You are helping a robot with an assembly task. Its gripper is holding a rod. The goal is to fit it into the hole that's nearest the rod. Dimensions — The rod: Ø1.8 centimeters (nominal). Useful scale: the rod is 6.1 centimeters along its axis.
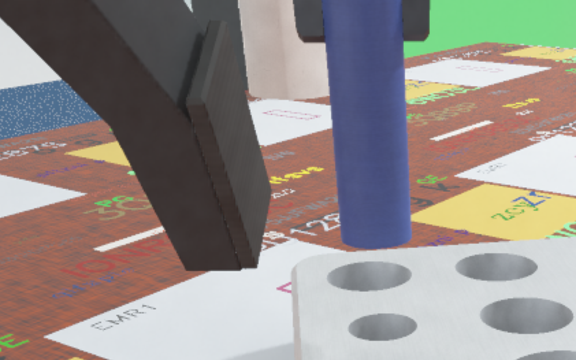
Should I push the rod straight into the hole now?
Yes. It's lined up and straight, so push it straight in.
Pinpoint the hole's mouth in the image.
(382, 326)
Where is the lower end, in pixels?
(376, 237)
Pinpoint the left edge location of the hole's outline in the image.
(347, 328)
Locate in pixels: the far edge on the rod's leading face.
(375, 227)
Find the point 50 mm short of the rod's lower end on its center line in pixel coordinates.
(363, 27)
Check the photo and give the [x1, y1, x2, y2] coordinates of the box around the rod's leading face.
[341, 226, 411, 249]
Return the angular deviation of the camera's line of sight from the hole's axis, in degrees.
67 degrees
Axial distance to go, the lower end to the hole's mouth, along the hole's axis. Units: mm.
25 mm
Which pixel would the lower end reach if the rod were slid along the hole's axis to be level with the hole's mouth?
(382, 326)
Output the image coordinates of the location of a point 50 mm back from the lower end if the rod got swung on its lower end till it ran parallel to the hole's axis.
(363, 27)
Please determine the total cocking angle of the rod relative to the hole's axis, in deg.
0 degrees
